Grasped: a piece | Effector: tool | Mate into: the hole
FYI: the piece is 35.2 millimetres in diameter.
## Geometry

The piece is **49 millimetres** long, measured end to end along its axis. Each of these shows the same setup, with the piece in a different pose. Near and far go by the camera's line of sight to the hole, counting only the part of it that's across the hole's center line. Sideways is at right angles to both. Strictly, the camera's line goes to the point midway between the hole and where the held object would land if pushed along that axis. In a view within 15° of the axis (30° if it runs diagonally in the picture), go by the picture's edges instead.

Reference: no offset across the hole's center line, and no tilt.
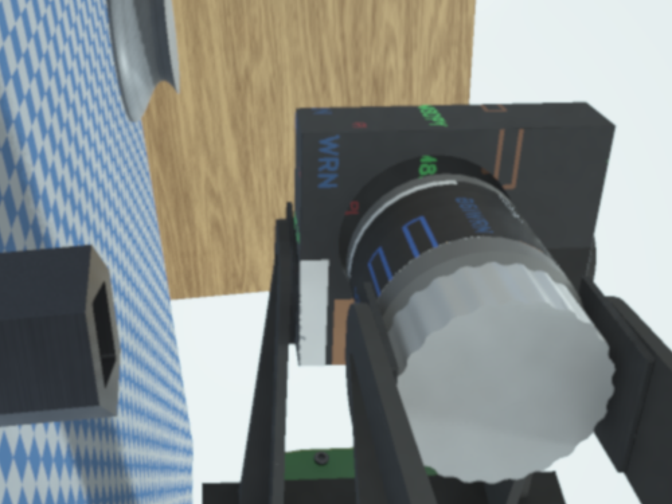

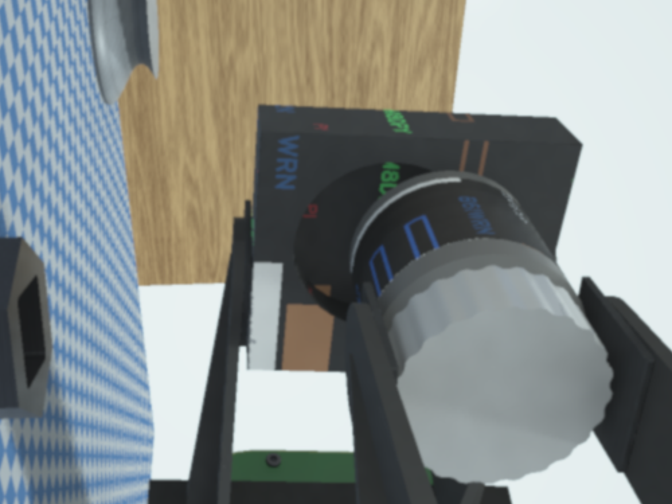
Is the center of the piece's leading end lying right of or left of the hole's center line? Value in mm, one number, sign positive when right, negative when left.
9.4
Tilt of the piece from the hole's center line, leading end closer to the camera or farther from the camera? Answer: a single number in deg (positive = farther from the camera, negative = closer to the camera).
-1
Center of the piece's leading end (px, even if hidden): x=437, y=250
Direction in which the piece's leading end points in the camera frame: [-0.02, -0.53, 0.84]

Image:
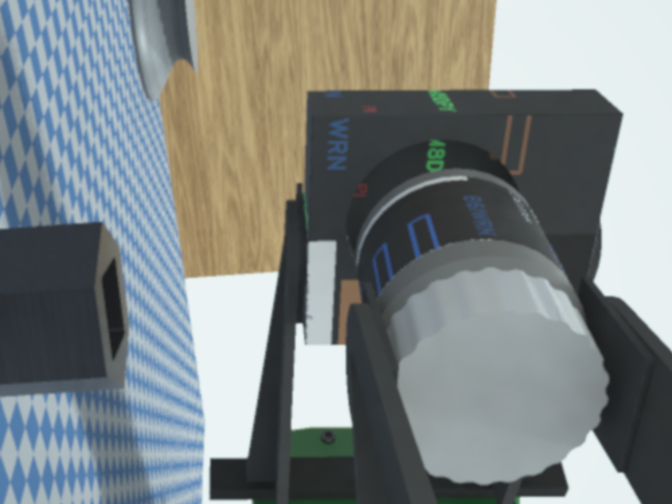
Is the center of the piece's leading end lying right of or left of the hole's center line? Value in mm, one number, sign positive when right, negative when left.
0.2
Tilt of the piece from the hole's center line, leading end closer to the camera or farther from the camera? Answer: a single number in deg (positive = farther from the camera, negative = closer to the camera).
-1
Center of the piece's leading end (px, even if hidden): x=444, y=247
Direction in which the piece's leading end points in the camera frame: [0.02, -0.55, 0.83]

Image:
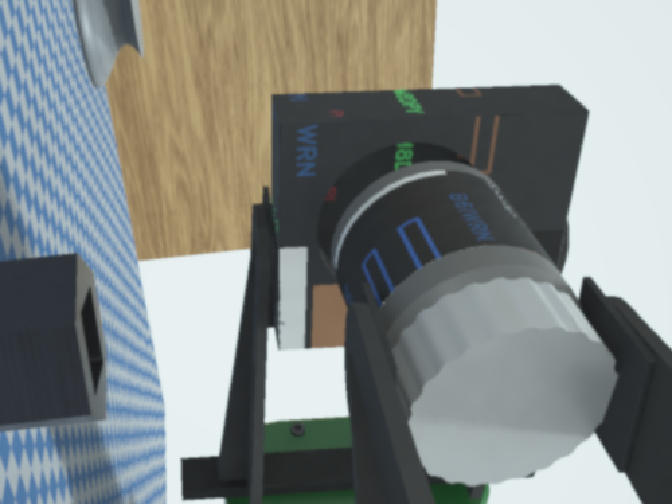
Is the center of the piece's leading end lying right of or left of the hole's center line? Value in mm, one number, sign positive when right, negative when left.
1.3
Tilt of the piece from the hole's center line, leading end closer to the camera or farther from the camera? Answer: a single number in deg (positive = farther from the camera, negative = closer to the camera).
-7
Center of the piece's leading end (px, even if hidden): x=416, y=236
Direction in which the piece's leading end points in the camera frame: [-0.16, -0.62, 0.77]

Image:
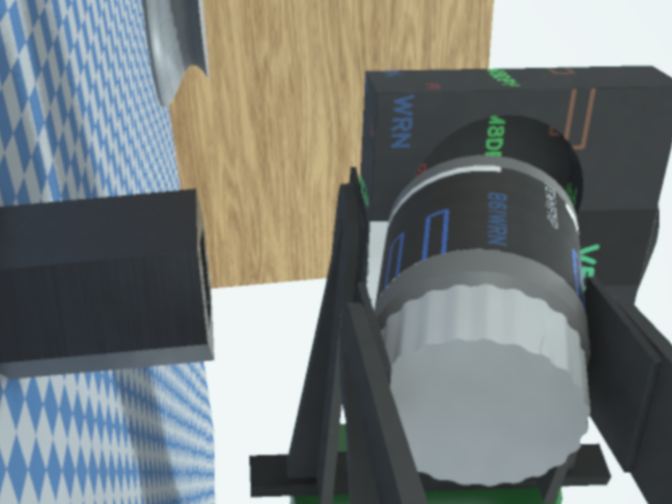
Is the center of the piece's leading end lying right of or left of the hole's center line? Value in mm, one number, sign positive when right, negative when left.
-6.9
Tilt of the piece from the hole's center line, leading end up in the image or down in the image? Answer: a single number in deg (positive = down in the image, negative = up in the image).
-12
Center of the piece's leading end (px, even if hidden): x=480, y=228
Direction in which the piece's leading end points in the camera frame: [0.20, -0.67, 0.72]

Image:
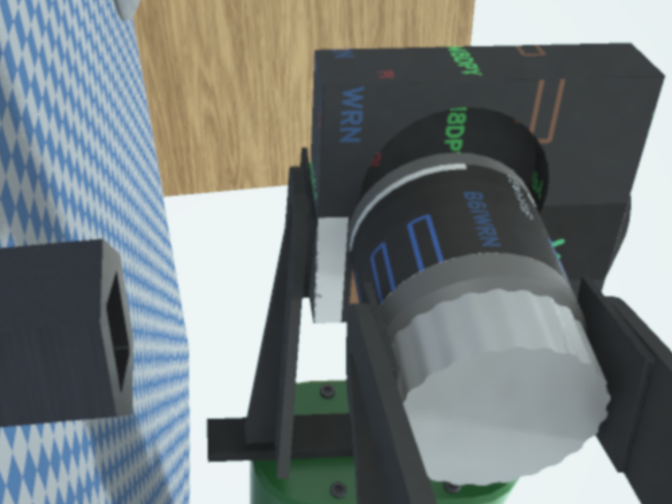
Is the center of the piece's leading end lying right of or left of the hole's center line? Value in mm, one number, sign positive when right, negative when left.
-4.8
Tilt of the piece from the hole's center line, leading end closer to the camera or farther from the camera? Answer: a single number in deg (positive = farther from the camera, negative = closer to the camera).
-6
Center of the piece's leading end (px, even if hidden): x=437, y=224
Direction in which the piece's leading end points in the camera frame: [-0.05, -0.70, 0.71]

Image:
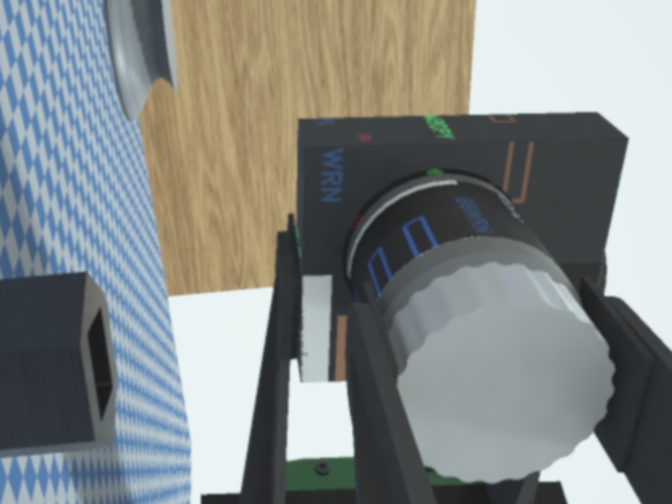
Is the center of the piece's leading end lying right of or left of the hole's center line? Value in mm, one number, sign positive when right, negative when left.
0.2
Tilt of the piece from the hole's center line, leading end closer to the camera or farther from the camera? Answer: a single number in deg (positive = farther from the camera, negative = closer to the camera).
1
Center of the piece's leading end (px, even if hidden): x=433, y=254
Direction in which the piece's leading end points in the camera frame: [-0.04, -0.51, 0.86]
